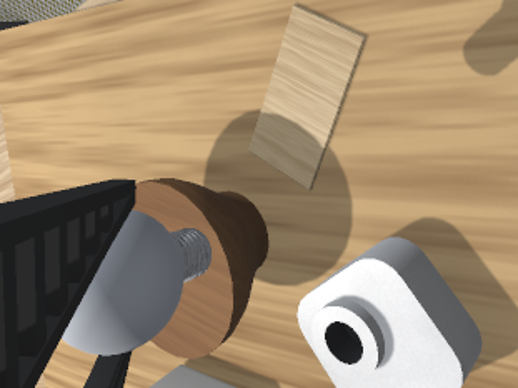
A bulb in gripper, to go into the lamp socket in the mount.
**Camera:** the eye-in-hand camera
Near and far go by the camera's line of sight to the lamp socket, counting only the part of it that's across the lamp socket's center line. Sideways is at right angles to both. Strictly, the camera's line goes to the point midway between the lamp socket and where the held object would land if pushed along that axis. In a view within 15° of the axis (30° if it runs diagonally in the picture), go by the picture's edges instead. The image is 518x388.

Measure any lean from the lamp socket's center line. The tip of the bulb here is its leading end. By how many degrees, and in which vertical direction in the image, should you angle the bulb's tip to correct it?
2° up
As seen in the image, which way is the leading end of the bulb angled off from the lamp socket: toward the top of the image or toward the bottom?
bottom
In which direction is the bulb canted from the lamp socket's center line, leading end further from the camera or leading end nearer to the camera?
further
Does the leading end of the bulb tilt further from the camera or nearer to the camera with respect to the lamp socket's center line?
further
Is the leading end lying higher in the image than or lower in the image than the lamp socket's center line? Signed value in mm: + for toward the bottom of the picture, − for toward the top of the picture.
-42
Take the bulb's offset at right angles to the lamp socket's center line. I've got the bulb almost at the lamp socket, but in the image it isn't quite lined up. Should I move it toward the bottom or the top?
bottom
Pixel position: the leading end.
(192, 252)
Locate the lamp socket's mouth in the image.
(343, 342)
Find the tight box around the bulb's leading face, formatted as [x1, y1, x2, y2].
[172, 227, 212, 276]
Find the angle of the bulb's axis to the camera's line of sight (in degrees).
35°
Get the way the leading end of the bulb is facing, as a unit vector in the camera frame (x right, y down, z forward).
[0.43, 0.09, 0.90]
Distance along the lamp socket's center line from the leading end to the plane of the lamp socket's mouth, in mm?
50 mm
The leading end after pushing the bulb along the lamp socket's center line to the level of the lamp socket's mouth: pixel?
(304, 193)
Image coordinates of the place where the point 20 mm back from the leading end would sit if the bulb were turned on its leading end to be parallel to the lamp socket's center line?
(126, 286)
